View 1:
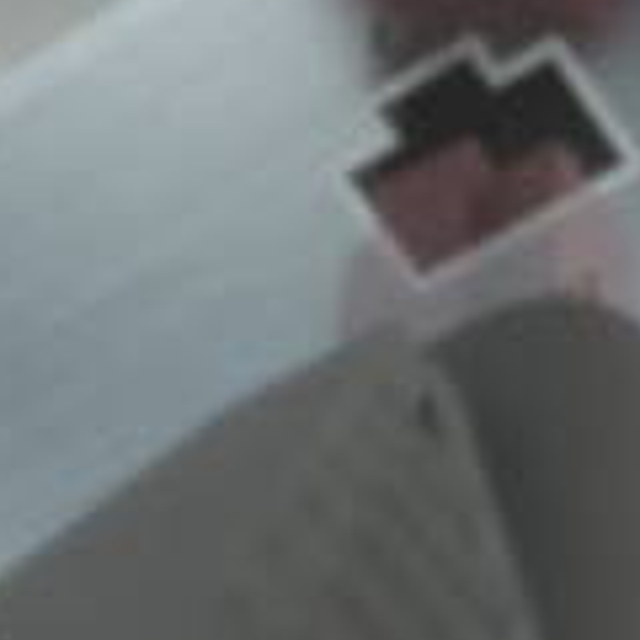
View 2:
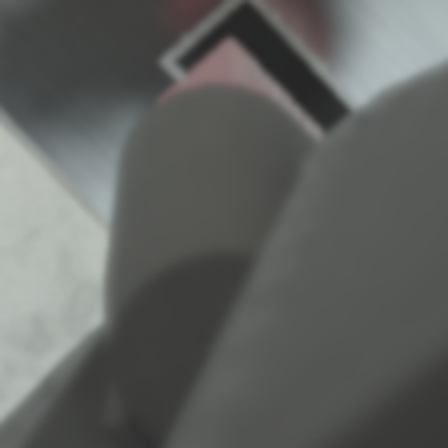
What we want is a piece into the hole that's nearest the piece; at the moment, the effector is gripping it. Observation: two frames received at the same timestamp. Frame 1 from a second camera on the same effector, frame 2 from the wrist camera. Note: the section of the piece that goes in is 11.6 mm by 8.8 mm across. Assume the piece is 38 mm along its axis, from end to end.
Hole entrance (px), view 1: (485, 168)
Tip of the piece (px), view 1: (489, 247)
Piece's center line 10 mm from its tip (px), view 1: (484, 371)
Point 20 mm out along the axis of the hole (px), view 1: (488, 400)
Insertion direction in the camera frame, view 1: [-0.01, -0.63, 0.78]
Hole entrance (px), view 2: (267, 90)
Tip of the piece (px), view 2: (252, 130)
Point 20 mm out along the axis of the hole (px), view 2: (270, 185)
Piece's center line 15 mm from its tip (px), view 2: (258, 216)
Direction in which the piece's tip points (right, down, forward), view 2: [0.08, -0.33, 0.94]
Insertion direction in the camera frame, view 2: [0.10, -0.31, 0.95]
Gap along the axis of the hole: 9 mm
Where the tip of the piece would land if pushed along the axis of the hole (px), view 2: (252, 90)
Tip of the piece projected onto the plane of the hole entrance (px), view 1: (488, 149)
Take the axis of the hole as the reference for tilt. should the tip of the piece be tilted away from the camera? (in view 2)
yes
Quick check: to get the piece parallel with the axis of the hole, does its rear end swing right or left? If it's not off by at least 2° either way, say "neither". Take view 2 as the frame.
neither
